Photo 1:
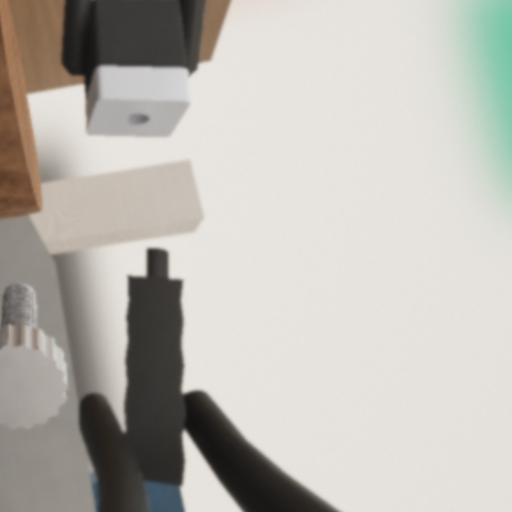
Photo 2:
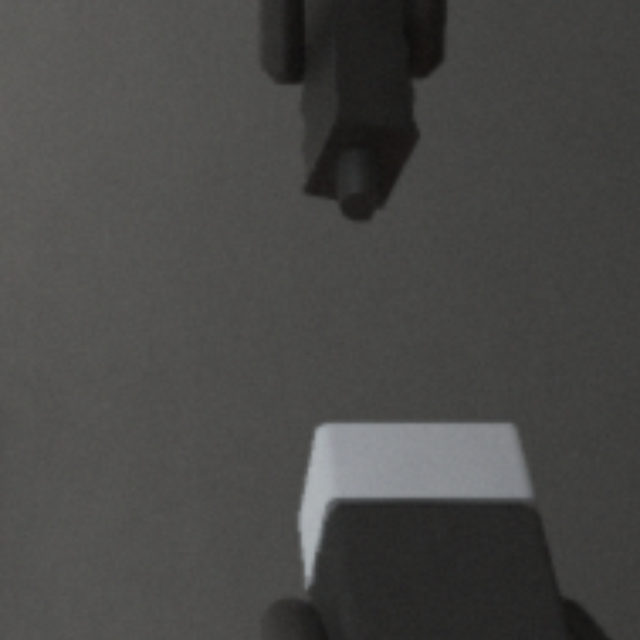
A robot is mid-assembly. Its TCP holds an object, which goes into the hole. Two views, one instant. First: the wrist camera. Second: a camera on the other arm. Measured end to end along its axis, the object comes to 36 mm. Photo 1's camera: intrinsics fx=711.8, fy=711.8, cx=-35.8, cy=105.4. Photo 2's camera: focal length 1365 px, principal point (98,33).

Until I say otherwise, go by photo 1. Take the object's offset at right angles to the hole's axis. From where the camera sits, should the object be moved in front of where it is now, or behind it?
behind
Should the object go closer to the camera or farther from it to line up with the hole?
Farther
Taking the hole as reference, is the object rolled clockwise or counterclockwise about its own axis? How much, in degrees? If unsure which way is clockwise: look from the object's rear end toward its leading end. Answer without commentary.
Counterclockwise, 11 degrees
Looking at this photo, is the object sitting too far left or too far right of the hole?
It's sitting too far right.
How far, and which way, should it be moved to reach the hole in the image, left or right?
1.6 mm left
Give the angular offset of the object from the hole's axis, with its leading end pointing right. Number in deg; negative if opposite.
5
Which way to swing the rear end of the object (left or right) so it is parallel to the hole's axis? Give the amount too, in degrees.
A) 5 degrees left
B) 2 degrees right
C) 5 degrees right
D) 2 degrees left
C
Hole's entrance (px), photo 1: (135,119)
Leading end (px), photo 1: (154,250)
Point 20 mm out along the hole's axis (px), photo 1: (142,215)
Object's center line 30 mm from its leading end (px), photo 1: (152,436)
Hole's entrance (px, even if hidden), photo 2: (403,477)
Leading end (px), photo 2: (363,207)
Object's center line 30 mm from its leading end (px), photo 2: (348,19)
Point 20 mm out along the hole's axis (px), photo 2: (371,301)
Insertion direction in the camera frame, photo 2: [0.00, 0.66, -0.75]
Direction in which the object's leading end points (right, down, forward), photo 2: [-0.09, 0.66, -0.74]
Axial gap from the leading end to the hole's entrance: 28.1 mm
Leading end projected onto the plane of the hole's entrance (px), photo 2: (409,444)
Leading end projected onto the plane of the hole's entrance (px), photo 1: (143,107)
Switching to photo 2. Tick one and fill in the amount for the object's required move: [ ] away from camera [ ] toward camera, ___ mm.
Away from camera, 5.4 mm
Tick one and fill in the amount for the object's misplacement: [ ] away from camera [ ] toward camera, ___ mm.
Toward camera, 5.4 mm
